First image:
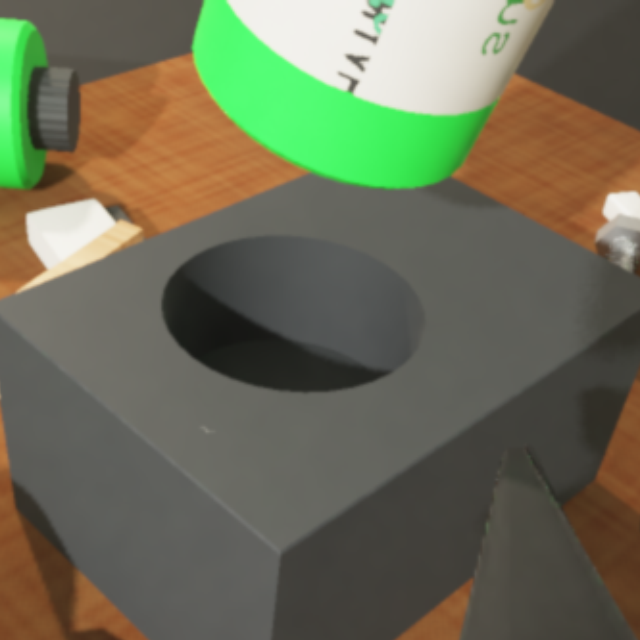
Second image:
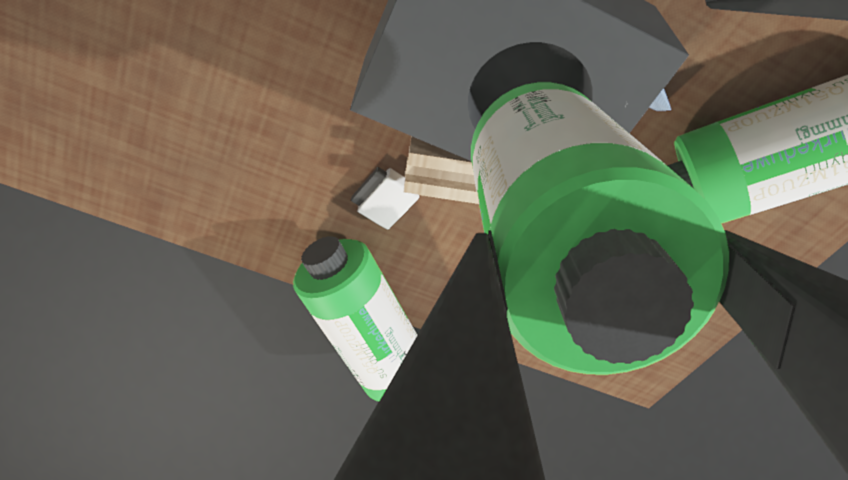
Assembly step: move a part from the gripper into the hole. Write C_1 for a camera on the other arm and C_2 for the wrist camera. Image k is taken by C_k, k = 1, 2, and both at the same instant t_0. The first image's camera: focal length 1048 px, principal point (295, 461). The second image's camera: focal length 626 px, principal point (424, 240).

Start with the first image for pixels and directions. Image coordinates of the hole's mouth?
(294, 307)
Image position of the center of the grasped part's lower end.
(332, 98)
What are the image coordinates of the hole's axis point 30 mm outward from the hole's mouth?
(307, 170)
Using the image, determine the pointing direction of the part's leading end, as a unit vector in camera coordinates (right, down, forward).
[-0.33, 0.59, 0.74]
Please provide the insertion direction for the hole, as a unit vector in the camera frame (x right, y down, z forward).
[-0.08, 0.72, 0.69]
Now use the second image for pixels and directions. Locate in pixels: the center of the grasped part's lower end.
(538, 150)
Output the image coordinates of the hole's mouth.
(529, 102)
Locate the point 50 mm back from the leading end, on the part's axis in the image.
(563, 195)
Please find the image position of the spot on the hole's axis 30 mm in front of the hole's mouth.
(536, 138)
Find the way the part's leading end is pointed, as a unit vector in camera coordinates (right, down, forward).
[0.02, -0.40, 0.92]
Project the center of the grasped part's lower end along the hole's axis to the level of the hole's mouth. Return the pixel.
(528, 95)
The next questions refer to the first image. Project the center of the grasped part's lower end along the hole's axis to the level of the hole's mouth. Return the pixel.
(309, 308)
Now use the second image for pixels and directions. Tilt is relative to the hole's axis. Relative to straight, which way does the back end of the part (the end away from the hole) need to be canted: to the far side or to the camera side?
Far side
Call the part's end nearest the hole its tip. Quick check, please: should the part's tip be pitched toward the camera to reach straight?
Yes
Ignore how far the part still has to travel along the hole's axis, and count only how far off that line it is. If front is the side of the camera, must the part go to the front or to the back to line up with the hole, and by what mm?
To the back, 3.0 mm.
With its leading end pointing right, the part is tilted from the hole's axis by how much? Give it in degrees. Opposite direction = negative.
-6
